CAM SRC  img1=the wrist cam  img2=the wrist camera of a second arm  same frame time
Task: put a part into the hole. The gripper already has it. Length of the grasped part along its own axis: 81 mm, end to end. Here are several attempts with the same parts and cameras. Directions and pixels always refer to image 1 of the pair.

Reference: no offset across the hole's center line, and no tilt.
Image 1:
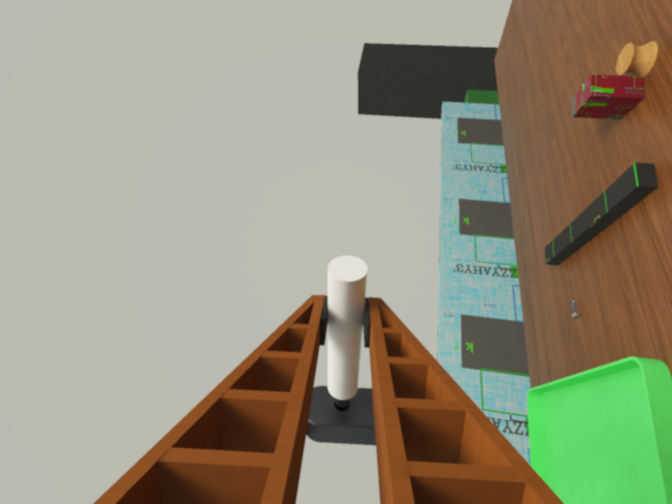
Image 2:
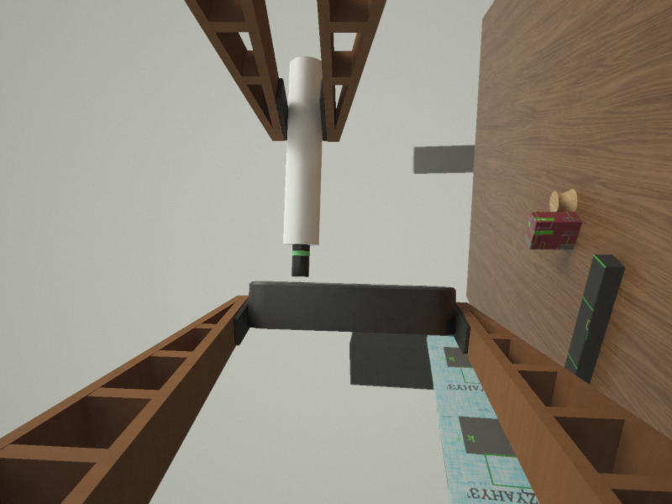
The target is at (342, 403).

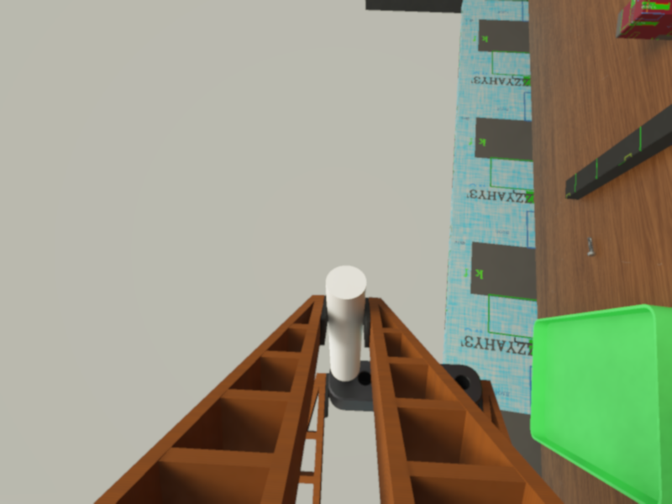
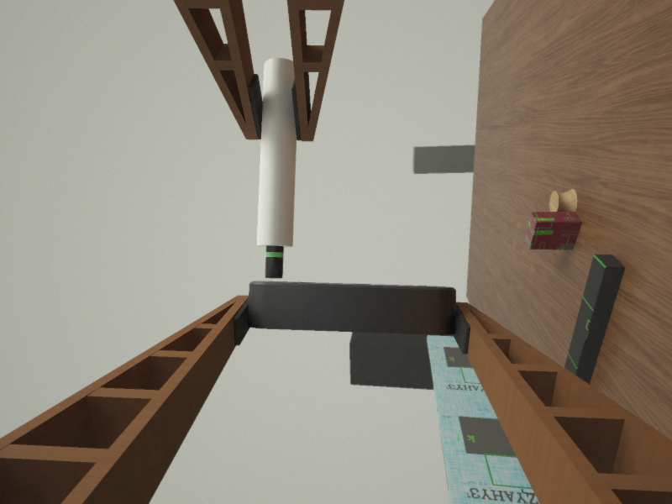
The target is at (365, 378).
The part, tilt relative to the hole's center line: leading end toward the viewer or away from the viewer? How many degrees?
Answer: 0.0°
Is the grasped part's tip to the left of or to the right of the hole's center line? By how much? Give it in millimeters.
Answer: Left, 9.8 mm
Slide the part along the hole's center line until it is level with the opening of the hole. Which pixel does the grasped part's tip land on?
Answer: (345, 378)
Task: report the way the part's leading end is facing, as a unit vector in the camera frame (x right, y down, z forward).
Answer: [0.01, 0.63, 0.77]

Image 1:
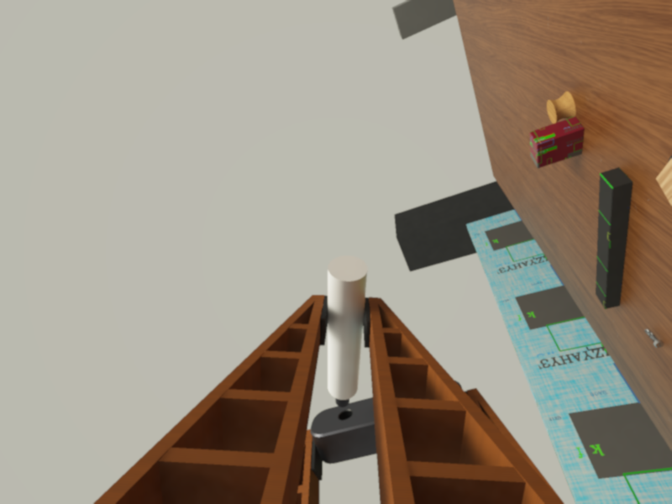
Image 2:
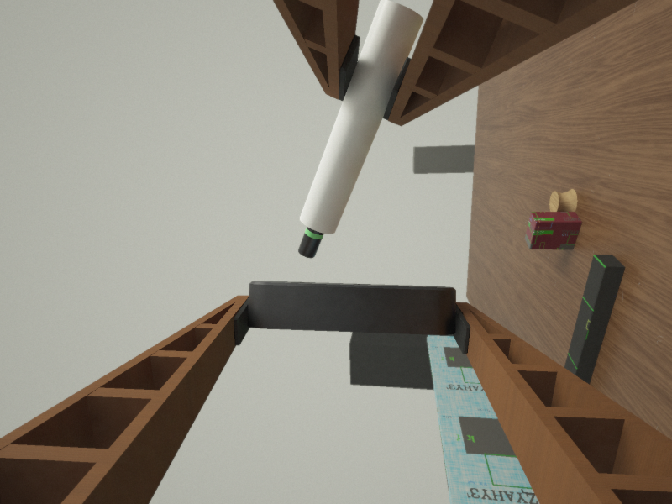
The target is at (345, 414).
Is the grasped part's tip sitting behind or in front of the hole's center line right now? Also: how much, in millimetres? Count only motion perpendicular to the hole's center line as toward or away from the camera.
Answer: In front, 5.6 mm
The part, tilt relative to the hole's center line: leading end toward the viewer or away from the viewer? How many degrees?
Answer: Away, 30.5°
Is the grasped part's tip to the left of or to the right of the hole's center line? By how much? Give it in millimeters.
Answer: Right, 1.0 mm
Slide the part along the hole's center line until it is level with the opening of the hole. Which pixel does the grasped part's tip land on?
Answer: (349, 420)
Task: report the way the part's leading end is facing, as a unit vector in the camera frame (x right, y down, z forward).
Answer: [-0.01, 0.79, 0.61]

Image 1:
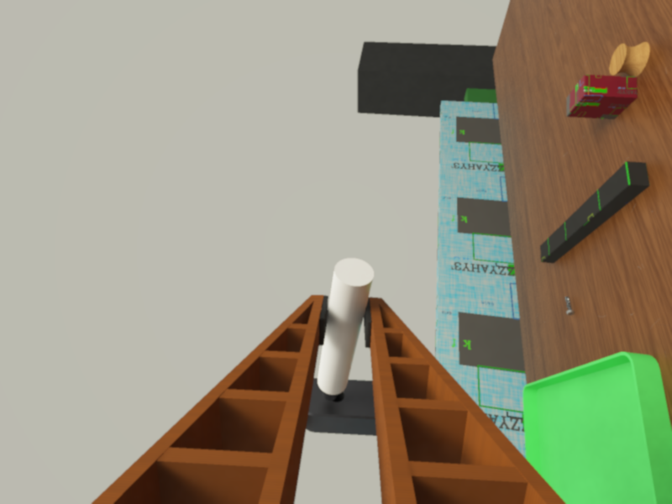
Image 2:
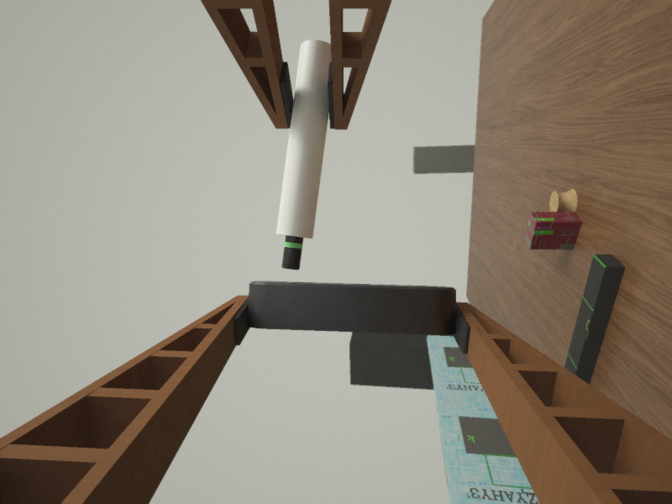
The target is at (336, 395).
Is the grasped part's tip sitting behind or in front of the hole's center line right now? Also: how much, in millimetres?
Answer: In front, 2.8 mm
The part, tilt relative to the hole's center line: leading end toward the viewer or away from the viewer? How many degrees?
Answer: Away, 3.1°
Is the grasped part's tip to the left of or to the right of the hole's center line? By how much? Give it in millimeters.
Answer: Left, 3.4 mm
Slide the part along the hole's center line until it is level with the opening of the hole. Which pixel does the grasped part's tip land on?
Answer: (329, 400)
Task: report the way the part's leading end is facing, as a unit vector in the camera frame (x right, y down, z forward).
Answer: [-0.11, 0.75, 0.66]
